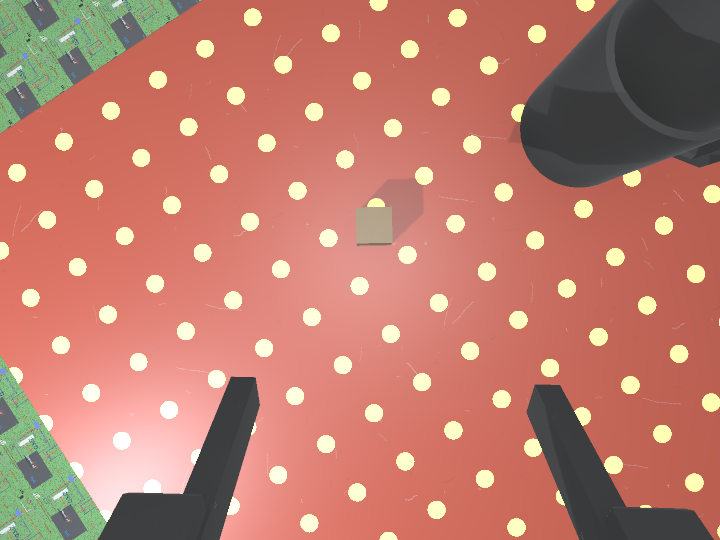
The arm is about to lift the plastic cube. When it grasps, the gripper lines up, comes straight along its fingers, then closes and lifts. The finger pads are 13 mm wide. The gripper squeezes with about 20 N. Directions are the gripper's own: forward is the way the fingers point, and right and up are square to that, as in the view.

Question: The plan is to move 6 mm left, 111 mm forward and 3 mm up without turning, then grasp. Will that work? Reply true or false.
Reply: false

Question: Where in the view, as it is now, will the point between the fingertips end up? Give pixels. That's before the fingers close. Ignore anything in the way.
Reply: [373, 239]

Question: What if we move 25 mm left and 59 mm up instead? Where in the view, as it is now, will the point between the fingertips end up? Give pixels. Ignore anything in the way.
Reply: [307, 226]

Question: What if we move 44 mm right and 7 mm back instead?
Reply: [535, 411]

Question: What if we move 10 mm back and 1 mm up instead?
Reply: [395, 414]

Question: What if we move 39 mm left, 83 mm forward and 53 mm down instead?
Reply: [312, 348]

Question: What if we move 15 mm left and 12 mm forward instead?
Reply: [348, 364]

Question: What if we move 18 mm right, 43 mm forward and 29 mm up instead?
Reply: [437, 253]

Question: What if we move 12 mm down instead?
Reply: [391, 416]
